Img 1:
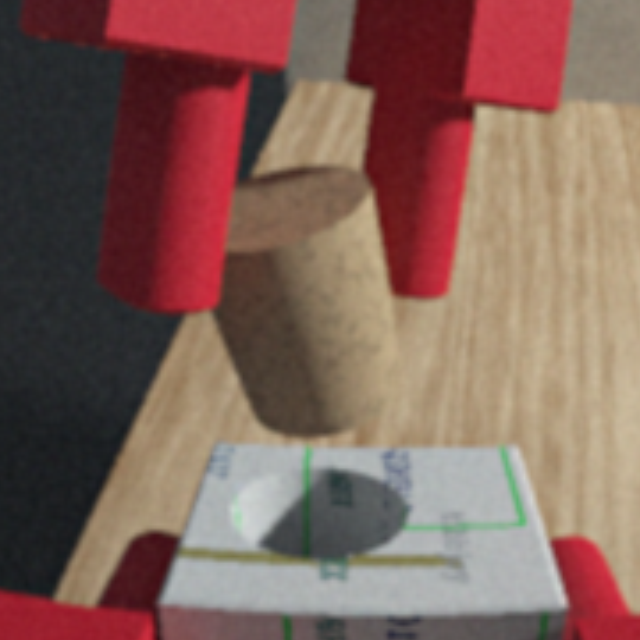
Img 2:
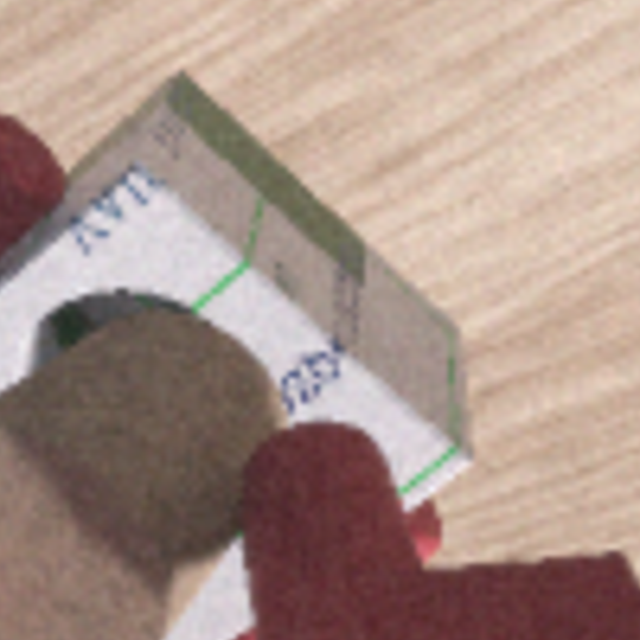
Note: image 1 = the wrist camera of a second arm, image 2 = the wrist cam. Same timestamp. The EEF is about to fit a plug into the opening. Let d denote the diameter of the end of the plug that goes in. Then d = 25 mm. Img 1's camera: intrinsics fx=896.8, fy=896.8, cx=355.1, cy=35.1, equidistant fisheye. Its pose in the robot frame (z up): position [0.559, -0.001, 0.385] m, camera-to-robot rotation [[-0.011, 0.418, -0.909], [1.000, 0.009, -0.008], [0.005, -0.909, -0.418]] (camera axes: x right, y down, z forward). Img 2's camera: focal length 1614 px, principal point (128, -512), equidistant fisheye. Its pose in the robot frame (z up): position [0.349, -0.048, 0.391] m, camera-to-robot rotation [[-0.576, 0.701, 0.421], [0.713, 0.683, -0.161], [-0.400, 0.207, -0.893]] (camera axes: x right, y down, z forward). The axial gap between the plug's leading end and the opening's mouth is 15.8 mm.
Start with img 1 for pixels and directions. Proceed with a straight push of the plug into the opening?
Not yet. Tilt the plug's back end 13° right and 10° farther from the camera, pivoting on its leading end. Move the plug 1.1 mm left and 9.3 mm closer to the camera. Then guide it straight in.
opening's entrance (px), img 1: (320, 510)
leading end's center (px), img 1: (326, 389)
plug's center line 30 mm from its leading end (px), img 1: (276, 213)
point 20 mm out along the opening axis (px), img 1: (319, 391)
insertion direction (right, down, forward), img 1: [-0.01, 1.00, 0.05]
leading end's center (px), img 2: (176, 416)
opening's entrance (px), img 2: (130, 393)
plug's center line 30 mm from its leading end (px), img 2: (25, 558)
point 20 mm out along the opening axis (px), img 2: (98, 484)
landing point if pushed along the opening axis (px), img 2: (195, 347)
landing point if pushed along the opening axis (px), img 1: (327, 478)

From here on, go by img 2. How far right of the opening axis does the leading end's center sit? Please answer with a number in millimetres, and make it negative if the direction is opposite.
5.2

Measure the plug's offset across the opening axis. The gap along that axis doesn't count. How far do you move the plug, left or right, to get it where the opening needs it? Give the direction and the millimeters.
5.2 mm left
